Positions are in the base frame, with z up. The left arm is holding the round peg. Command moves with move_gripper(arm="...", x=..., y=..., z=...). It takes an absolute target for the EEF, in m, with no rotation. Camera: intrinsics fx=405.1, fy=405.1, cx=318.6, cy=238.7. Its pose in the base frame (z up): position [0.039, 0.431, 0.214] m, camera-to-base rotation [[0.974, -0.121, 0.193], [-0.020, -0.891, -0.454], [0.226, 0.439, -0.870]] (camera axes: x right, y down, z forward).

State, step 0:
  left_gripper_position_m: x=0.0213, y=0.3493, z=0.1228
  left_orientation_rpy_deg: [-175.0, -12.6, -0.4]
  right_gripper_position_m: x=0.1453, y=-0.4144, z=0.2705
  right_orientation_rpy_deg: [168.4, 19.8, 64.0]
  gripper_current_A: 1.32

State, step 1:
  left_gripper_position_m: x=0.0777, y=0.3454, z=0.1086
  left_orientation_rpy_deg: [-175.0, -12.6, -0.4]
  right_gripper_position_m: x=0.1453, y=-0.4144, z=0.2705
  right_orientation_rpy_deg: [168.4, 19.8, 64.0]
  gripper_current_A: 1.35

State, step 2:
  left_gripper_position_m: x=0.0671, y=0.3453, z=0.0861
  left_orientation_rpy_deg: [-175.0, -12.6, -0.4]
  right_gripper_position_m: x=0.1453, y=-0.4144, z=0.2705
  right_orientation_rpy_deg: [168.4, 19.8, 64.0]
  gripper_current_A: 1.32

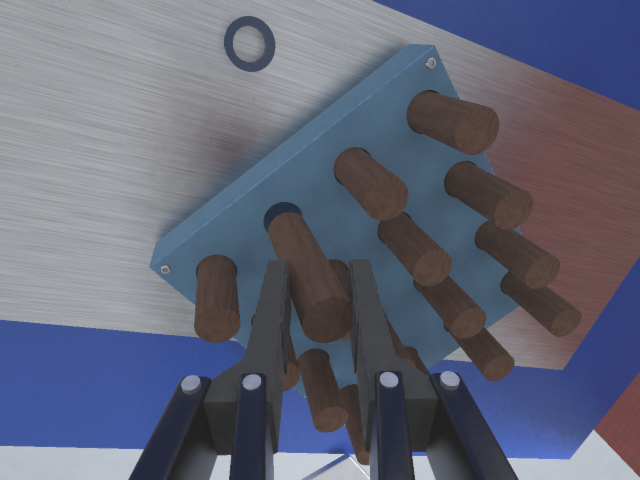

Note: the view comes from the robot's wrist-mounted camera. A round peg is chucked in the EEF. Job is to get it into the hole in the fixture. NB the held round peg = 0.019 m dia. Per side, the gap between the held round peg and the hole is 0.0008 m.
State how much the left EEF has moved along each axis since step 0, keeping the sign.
x=0.0458, y=-0.0040, z=-0.0367
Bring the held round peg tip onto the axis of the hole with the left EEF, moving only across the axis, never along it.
move_gripper(arm="left", x=0.0669, y=0.3454, z=0.0861)
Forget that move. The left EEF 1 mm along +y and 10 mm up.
move_gripper(arm="left", x=0.0671, y=0.3463, z=0.0961)
